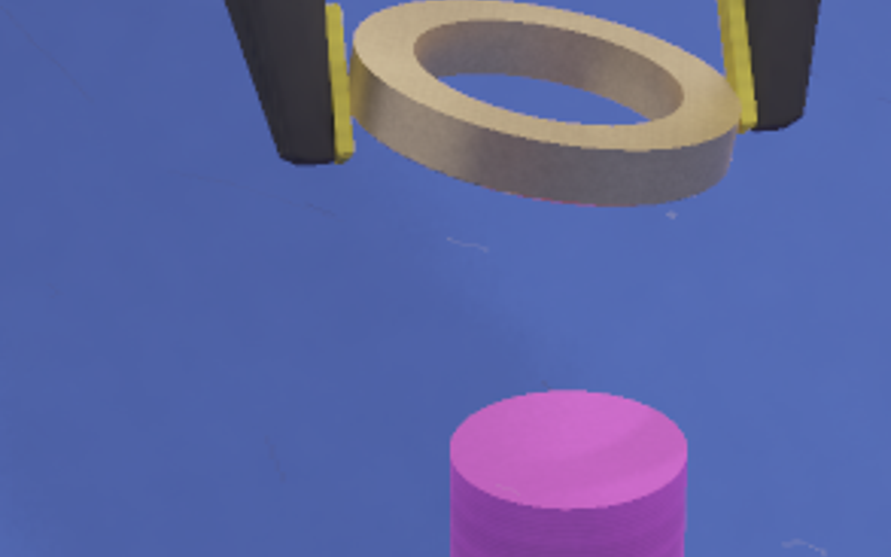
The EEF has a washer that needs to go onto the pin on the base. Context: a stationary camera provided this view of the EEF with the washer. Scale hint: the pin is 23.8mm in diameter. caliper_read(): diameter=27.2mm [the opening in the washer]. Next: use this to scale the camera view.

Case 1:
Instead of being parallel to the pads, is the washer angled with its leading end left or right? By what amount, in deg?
10° left
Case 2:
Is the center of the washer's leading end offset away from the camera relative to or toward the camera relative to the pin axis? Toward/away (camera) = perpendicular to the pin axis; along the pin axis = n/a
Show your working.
Leading end at (538,126), pin at (569,448)
Gap along the axis ≈ 29.9 mm
Pushed straight on, it lands at (534,390)
Its miss has a component of 56.9 px away from the camera
Scale that way ≈ 4.82 px/mm
Offset = 56.9 / 4.82 = 11.8 mm
Answer: away
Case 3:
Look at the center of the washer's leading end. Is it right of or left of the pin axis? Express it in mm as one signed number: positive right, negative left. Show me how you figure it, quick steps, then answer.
Leading end at (538,126), pin at (569,448)
Gap along the axis ≈ 29.9 mm
Pushed straight on, it lands at (534,390)
Its miss has a component of 35.1 px left
Scale that way ≈ 9.87 px/mm
Offset = 35.1 / 9.87 = 3.6 mm
Answer: -3.6
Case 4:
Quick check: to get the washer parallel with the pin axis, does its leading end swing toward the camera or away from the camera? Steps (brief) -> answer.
If it were straight, the washer would be seen about 66° from end-on
It's seen about 69° from end-on
Its tail end leans 69 - 66 = 3° away from the camera, so its leading end points toward the camera
Answer: away
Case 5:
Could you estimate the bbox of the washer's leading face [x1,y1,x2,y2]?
[343, 53, 727, 207]
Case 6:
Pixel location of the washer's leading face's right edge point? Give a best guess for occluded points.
(729,160)
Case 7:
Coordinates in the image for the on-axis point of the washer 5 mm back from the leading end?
(547,80)
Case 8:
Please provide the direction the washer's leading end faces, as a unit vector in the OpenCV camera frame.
[-0.22, 0.92, 0.32]
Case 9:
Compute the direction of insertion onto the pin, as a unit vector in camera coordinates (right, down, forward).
[-0.05, 0.92, 0.39]
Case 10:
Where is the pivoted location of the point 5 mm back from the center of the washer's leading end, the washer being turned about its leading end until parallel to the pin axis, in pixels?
(539,80)
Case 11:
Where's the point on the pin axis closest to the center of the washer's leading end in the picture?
(574,177)
